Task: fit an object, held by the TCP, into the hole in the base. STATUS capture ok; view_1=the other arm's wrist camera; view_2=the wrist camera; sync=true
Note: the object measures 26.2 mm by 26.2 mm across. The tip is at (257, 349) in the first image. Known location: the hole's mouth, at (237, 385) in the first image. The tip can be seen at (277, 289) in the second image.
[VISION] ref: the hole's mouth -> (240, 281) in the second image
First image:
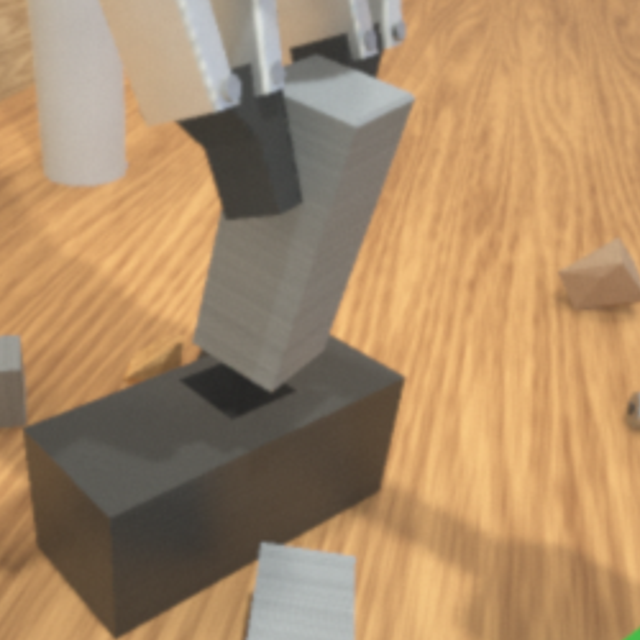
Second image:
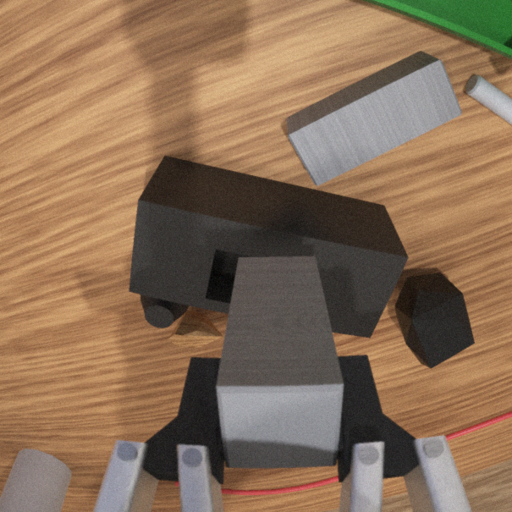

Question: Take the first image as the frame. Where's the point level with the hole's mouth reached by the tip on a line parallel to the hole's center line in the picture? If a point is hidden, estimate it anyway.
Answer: (250, 426)

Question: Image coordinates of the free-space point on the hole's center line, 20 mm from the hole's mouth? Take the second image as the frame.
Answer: (237, 311)

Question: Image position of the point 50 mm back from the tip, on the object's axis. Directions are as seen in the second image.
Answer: (279, 376)

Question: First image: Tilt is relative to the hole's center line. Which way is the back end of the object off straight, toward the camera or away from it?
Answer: Toward the camera, by 6°.

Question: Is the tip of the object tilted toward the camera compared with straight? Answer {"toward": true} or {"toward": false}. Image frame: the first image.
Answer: {"toward": false}

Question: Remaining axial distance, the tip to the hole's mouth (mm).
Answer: 26 mm

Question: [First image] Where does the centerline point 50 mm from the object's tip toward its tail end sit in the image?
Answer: (307, 178)

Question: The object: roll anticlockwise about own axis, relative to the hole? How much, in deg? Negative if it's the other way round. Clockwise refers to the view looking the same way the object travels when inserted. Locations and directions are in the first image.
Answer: 15

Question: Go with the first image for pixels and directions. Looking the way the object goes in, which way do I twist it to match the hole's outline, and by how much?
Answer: Clockwise, 15°

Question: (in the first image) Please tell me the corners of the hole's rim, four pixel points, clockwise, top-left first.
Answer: (178, 380), (241, 354), (297, 390), (232, 420)

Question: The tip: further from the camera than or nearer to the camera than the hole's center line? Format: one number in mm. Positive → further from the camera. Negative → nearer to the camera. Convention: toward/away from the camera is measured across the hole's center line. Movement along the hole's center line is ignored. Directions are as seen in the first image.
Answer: -21

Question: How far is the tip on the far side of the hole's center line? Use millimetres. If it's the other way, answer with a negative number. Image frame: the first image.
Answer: -21

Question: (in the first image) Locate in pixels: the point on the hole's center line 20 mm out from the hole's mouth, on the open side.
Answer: (241, 329)

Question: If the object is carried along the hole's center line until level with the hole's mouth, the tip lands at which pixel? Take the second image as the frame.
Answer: (276, 249)

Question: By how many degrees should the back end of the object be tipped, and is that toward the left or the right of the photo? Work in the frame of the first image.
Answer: 9°, toward the left.

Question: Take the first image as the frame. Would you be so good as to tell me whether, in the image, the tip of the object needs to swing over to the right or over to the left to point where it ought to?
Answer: It needs to swing 9° over to the right.
